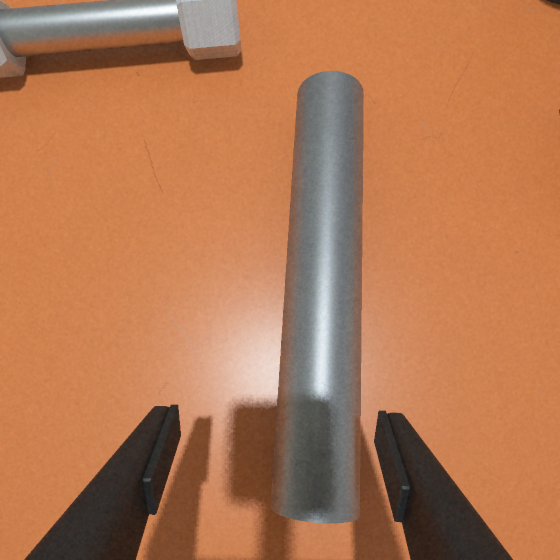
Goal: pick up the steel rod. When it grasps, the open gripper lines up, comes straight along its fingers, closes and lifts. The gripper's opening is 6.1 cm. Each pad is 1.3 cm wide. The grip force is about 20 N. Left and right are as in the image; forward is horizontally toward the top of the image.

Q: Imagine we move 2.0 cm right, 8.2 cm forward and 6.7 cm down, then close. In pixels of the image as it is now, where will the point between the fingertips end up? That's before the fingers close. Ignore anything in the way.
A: (316, 252)

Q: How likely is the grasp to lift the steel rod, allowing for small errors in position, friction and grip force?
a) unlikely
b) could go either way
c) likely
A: b

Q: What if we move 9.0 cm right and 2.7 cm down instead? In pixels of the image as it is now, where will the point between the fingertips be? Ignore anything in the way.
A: (517, 419)

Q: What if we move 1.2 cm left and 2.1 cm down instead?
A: (245, 418)

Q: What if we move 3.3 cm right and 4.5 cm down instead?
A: (357, 417)
